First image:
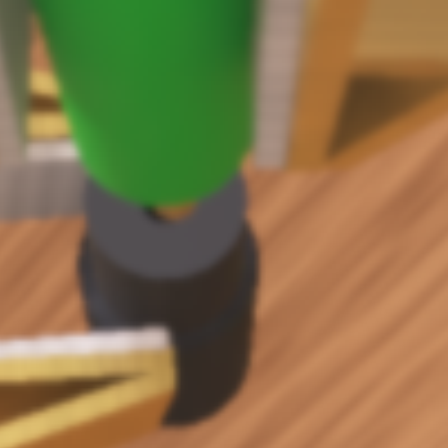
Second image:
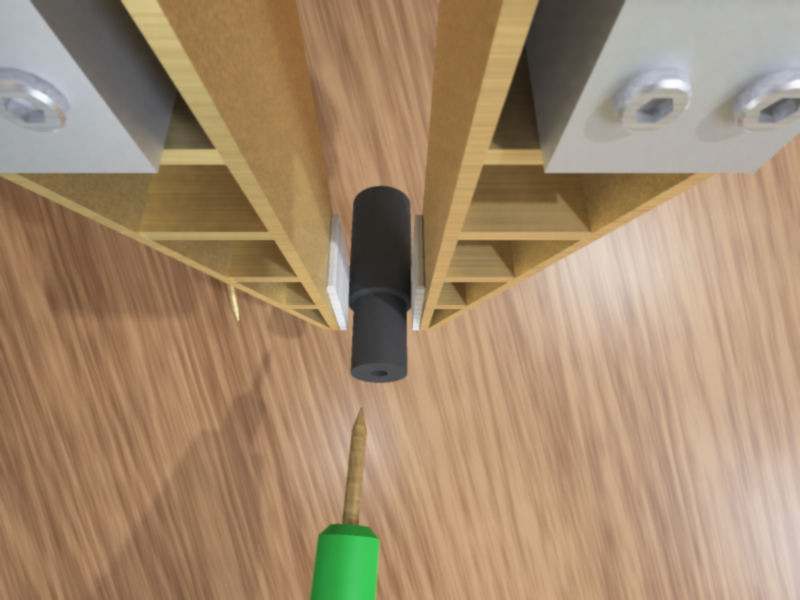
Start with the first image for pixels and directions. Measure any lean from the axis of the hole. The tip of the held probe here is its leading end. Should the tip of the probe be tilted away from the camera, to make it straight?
No
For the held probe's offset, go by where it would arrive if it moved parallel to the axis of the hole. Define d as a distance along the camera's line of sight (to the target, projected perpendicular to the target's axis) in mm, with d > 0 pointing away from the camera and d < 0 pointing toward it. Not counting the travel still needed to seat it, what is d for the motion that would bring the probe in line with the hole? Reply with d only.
3.7
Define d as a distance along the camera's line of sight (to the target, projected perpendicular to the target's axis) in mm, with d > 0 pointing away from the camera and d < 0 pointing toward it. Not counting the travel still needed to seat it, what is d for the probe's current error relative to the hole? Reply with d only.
-3.7
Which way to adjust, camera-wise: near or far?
Far.
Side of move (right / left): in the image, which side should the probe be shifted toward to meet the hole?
Left
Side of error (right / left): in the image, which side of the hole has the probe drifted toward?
Right
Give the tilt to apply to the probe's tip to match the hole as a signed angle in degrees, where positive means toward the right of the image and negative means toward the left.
-2°
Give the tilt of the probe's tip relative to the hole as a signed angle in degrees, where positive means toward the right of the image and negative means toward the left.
+2°
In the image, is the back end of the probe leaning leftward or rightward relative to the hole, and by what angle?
Leftward, 2°
